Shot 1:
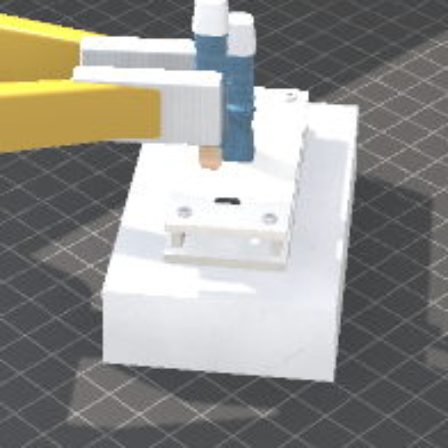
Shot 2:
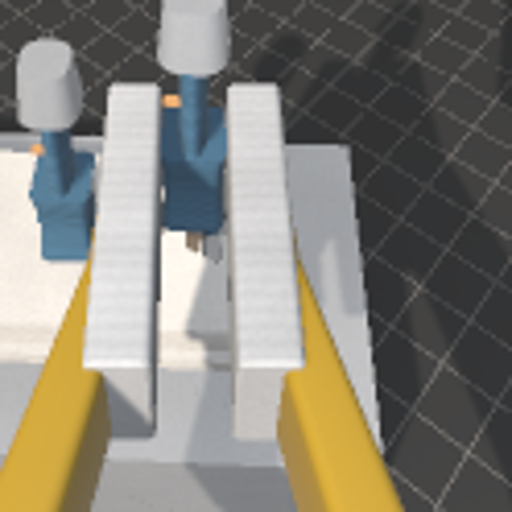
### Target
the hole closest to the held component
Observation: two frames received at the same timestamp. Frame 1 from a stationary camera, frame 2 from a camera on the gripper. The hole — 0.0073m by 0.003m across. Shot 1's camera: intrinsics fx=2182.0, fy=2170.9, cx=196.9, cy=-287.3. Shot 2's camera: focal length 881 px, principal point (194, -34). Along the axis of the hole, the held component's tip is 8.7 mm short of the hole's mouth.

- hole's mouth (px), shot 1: (227, 200)
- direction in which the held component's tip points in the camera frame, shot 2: [0.00, 0.77, 0.64]
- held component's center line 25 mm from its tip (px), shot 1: (210, 94)
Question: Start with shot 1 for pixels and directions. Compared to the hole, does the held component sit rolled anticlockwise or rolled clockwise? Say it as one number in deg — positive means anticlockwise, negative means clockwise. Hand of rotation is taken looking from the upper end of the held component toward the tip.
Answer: -3
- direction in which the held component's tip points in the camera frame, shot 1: [0.00, 0.93, 0.36]
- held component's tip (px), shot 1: (210, 168)
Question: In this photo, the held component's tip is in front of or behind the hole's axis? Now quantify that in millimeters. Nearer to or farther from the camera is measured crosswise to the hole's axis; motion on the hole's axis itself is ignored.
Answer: 3.6 mm behind
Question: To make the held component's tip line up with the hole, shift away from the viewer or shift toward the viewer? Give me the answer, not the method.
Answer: toward
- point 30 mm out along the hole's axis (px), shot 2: (214, 137)
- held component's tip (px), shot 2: (194, 241)
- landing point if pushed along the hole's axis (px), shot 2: (194, 268)
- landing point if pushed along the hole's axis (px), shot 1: (210, 193)
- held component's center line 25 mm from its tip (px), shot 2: (194, 149)
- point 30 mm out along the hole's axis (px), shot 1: (228, 112)
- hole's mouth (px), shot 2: (211, 241)
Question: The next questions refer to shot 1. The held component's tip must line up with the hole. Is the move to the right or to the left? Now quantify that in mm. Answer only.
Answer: 5.2 mm right
